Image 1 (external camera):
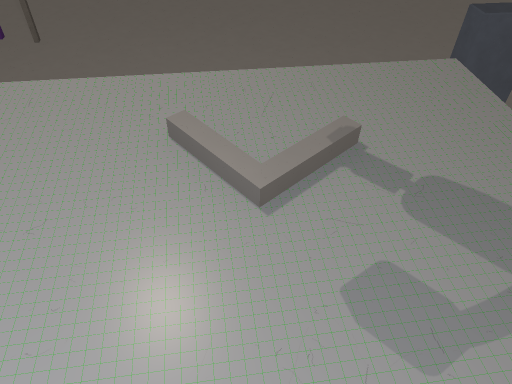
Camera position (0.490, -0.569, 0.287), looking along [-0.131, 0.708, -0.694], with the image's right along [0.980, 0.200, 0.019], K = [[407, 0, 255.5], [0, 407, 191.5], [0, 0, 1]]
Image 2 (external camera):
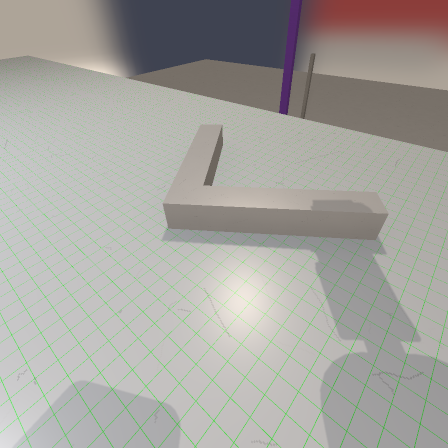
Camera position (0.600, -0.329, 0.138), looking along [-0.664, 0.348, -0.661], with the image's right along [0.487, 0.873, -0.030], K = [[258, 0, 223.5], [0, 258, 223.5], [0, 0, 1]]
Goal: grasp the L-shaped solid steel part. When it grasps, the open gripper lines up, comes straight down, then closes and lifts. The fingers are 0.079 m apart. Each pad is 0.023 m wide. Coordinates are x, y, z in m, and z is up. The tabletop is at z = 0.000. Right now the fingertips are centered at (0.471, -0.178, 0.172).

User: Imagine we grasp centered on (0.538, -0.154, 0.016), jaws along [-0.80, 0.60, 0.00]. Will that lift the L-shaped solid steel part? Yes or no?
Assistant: No
